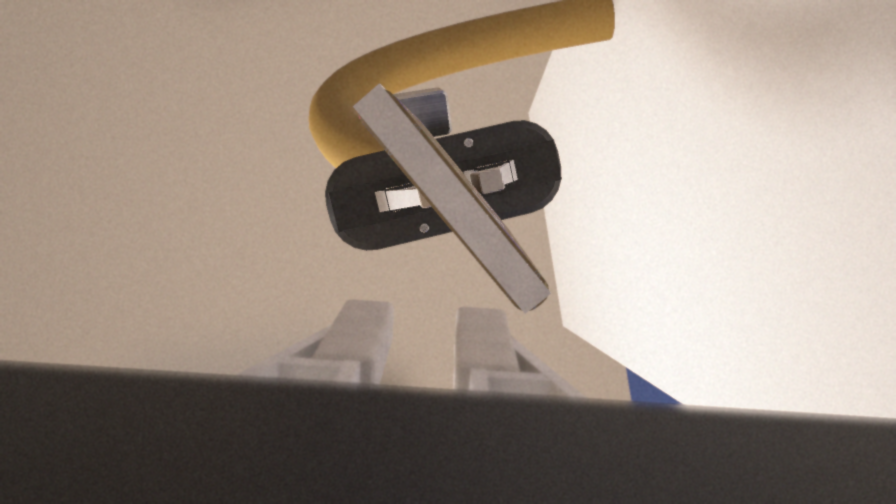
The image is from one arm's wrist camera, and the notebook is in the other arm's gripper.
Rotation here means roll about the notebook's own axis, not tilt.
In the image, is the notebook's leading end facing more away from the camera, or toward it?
toward
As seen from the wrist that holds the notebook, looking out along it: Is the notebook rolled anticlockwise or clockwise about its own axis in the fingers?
clockwise
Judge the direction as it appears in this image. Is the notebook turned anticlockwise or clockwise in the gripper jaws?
anticlockwise
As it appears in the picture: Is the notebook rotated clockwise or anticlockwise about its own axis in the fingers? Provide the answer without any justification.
anticlockwise
